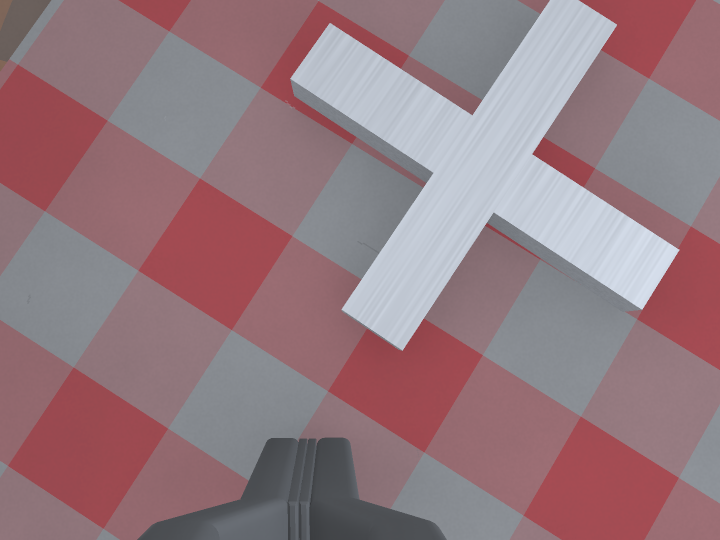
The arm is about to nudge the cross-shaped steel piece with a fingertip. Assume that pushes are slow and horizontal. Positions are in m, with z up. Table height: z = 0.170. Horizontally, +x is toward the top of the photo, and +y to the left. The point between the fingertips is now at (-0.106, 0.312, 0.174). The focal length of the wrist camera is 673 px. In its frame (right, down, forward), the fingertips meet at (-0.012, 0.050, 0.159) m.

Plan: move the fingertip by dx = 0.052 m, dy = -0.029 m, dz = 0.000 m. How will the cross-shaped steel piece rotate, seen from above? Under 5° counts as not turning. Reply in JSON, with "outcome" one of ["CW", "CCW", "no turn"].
{"outcome": "no turn"}

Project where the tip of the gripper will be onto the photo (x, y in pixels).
(427, 262)
